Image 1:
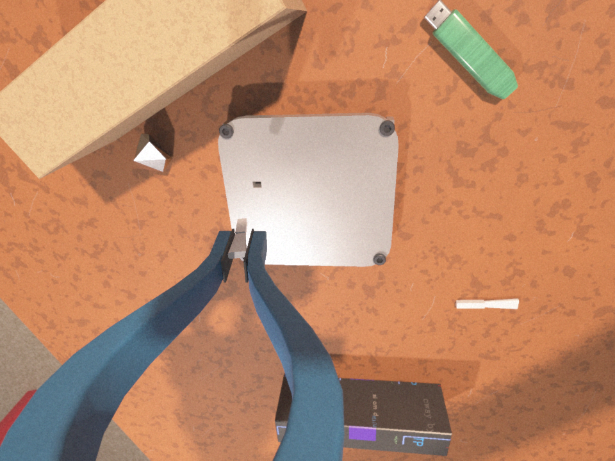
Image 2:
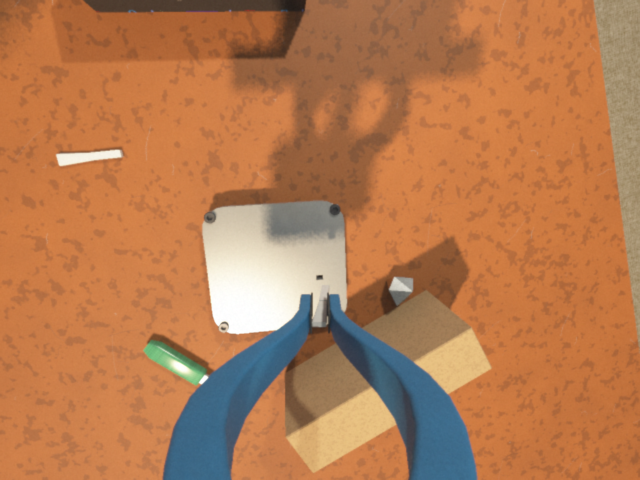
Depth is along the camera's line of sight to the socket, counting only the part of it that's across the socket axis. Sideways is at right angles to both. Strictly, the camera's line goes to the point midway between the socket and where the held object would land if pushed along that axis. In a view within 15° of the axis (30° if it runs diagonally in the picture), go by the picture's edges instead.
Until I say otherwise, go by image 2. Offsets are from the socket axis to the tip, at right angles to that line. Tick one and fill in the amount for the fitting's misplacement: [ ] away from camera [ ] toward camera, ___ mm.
Toward camera, 4.5 mm
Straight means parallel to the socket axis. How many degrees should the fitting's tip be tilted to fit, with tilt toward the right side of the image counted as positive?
-14°
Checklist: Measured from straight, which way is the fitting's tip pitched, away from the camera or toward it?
The tip is pitched 3° toward the camera.
